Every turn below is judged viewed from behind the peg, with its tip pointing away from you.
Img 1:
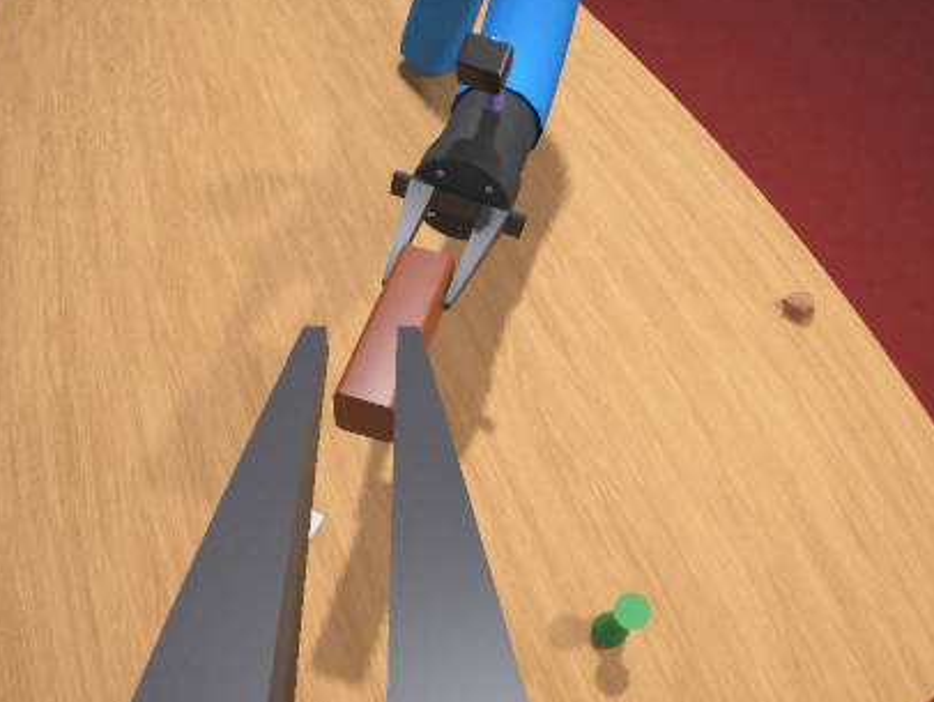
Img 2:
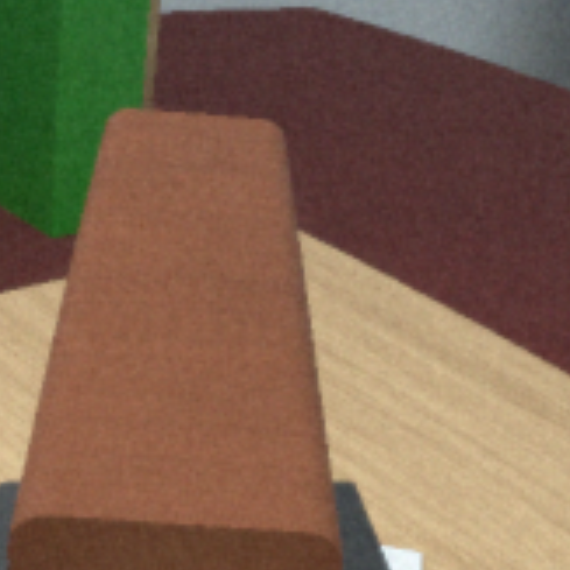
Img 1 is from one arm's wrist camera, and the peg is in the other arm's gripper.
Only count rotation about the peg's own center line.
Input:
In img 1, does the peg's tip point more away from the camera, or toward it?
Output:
Toward
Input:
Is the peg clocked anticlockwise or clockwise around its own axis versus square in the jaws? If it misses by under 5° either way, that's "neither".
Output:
Clockwise
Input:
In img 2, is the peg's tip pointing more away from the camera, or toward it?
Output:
Away
